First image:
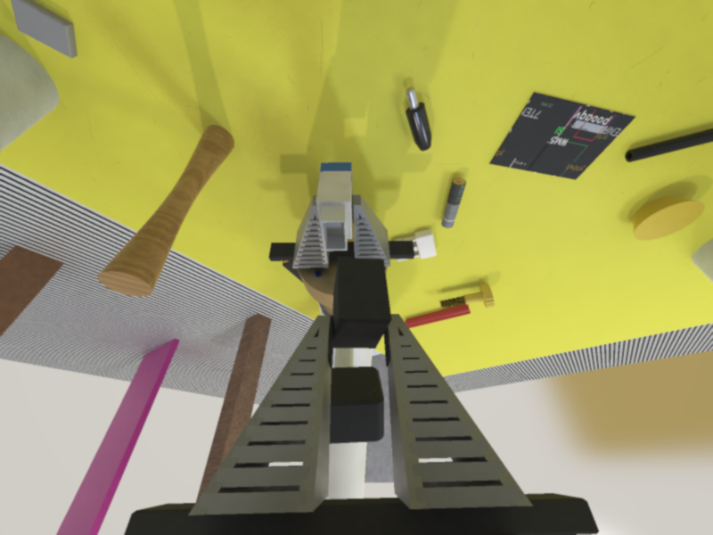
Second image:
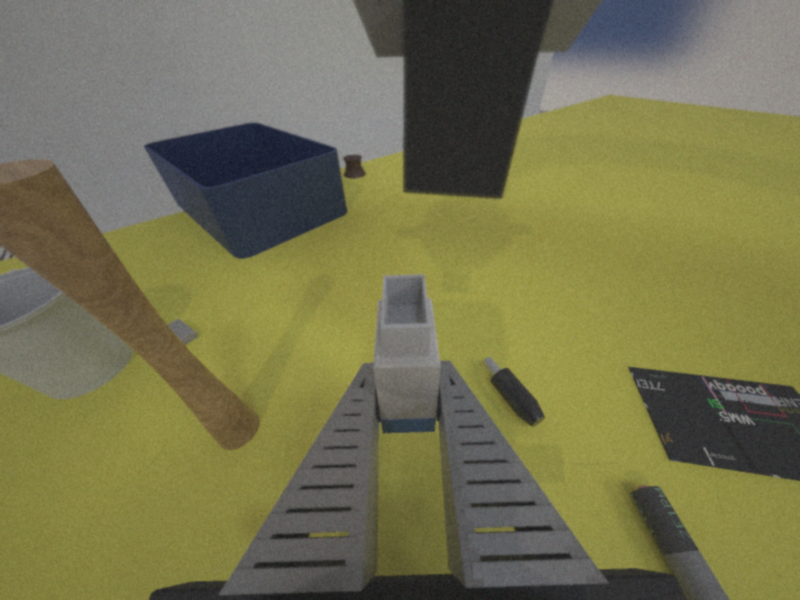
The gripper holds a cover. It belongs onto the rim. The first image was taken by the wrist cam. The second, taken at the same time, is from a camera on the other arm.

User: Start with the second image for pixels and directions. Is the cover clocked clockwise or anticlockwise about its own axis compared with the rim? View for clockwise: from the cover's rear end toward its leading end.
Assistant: clockwise
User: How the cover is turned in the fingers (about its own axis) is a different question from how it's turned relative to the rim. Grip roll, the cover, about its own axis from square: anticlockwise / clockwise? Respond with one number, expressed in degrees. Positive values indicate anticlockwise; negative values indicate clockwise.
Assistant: -9
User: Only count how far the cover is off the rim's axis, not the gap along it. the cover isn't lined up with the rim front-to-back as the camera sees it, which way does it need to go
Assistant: forward, toward the camera
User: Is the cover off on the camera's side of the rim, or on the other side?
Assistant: the other side
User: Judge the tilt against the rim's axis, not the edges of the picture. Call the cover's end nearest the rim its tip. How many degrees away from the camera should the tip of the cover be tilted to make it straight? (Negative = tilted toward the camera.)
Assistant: -3°
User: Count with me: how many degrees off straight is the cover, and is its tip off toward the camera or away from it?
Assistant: 3 degrees, away from the camera.
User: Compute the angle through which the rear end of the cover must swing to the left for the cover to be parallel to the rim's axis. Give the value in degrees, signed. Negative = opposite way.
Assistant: 2
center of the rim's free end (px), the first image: (334, 236)
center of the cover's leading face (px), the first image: (356, 277)
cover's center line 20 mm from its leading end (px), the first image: (358, 323)
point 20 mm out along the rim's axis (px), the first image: (332, 268)
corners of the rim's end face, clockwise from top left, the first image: (320, 220), (345, 220), (347, 250), (325, 250)
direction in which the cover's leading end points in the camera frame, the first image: [-0.05, -0.80, 0.60]
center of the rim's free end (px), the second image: (404, 298)
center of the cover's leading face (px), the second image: (452, 168)
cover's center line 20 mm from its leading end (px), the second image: (468, 35)
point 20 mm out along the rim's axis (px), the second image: (402, 226)
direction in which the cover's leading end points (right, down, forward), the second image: [-0.01, 0.72, 0.70]
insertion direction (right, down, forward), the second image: [0.02, 0.75, 0.66]
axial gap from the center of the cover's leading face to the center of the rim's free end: 29.6 mm
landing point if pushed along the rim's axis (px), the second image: (443, 284)
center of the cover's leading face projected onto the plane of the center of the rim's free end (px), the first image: (355, 227)
